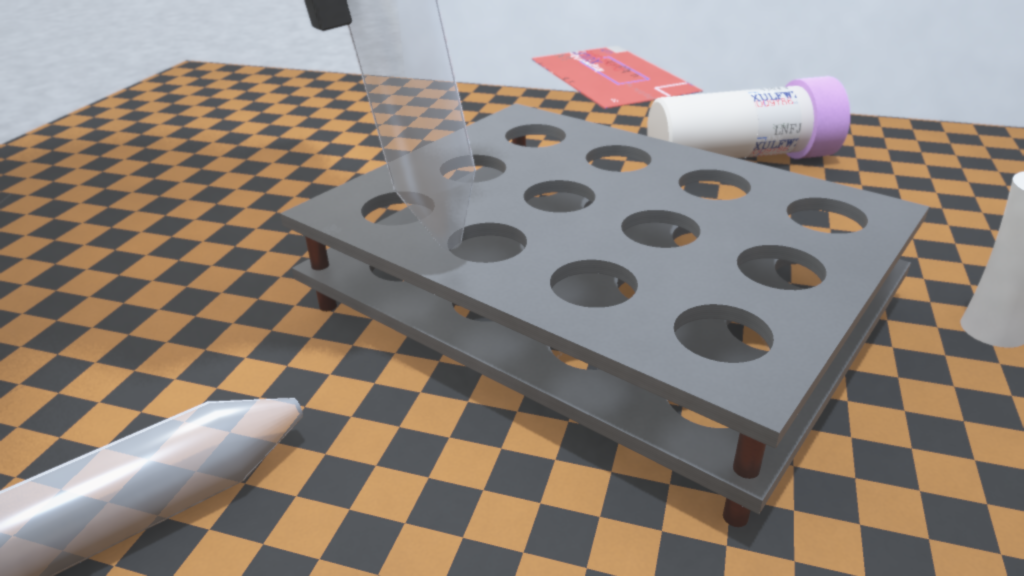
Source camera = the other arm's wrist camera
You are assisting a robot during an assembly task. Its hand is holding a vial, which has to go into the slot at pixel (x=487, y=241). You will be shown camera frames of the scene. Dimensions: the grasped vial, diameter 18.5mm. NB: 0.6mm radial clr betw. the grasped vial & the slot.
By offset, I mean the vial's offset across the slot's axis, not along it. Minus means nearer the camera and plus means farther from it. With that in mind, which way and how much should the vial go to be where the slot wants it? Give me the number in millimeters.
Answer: +8.9 mm

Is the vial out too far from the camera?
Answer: No

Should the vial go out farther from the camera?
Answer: Yes

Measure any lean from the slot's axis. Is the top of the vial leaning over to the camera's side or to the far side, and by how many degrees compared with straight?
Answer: To the far side, 5 degrees.

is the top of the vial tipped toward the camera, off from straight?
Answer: no

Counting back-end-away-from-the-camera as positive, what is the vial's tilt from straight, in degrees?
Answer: 5 degrees

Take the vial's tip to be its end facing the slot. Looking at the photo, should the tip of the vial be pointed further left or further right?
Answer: It should be pointed further left.

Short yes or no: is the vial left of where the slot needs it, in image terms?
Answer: Yes

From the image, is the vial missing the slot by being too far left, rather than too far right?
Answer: Yes

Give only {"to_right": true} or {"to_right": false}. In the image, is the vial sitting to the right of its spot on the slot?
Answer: {"to_right": false}
